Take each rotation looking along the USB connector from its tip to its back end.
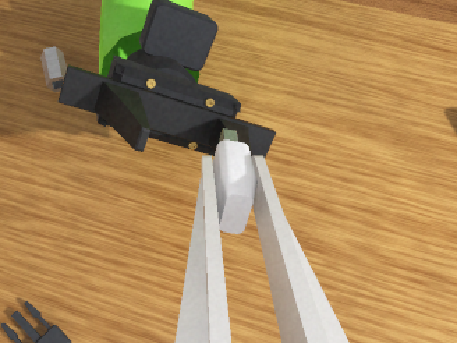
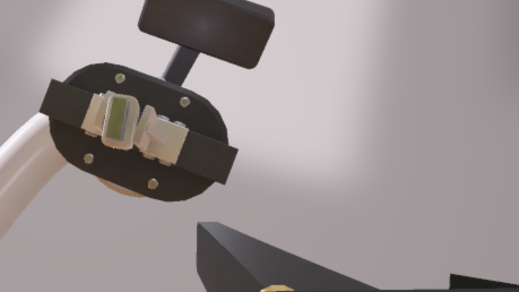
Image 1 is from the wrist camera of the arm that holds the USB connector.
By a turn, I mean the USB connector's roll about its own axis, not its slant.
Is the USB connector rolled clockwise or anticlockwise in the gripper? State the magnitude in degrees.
10.6° anticlockwise

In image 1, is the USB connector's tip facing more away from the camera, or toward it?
away

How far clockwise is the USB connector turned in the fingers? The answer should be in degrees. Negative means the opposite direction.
-10.6
